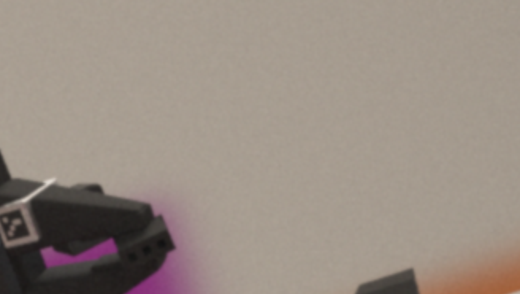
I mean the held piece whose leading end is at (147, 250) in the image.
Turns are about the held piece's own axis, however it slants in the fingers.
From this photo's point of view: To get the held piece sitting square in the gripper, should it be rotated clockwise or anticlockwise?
Clockwise
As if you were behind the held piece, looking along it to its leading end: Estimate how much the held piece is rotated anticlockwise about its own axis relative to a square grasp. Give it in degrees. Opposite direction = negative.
-6
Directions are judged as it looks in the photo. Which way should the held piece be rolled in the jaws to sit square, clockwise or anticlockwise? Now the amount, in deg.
6 deg clockwise
